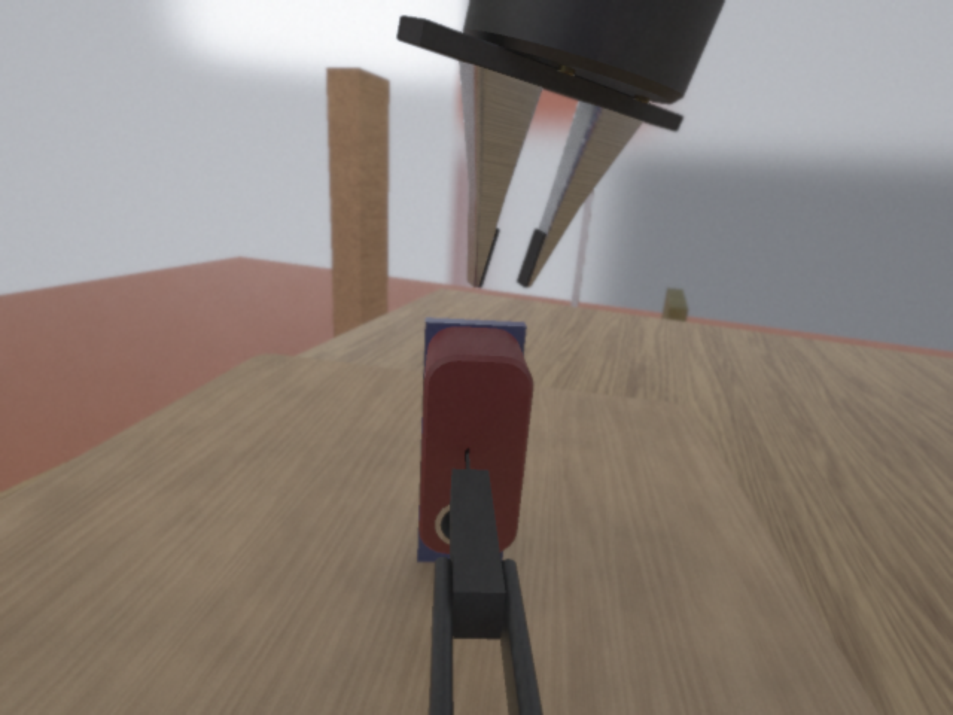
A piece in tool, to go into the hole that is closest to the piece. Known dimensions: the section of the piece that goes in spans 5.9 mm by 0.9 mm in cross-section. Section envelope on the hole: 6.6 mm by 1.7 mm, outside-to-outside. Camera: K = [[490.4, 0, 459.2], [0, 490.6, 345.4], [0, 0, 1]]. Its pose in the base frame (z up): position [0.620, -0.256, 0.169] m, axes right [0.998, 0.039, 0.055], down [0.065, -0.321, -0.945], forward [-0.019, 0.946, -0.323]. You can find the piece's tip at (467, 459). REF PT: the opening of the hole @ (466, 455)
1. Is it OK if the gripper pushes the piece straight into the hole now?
Yes. It's lined up and straight, so guide it straight in.
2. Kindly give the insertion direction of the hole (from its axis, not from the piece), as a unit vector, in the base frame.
[-0.06, 1.00, 0.00]
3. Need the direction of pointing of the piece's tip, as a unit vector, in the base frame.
[-0.06, 1.00, 0.00]
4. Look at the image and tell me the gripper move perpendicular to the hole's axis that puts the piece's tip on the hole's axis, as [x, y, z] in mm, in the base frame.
[0.0, 0.0, 0.0]
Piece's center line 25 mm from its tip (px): (470, 505)
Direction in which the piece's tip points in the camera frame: [-0.02, -0.32, 0.95]
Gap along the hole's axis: 2.4 mm
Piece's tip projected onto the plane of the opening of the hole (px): (466, 456)
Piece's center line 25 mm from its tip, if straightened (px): (470, 505)
